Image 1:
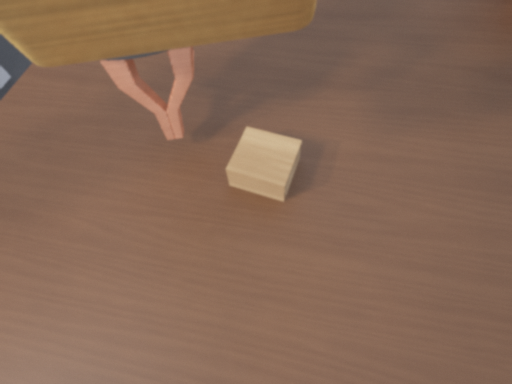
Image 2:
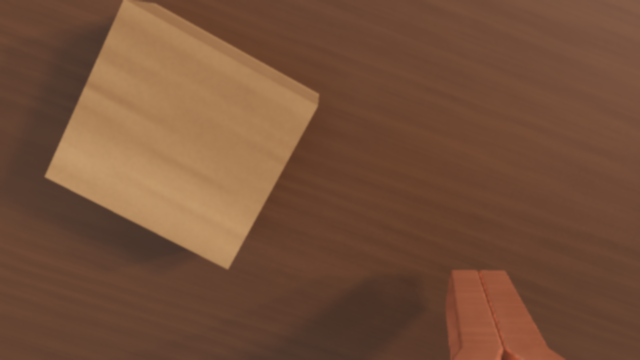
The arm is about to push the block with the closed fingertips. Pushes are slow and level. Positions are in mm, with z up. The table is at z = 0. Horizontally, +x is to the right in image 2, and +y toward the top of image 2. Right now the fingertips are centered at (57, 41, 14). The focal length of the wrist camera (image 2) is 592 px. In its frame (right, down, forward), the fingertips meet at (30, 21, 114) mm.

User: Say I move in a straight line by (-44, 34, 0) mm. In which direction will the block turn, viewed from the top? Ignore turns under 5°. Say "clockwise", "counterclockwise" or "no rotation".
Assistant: counterclockwise
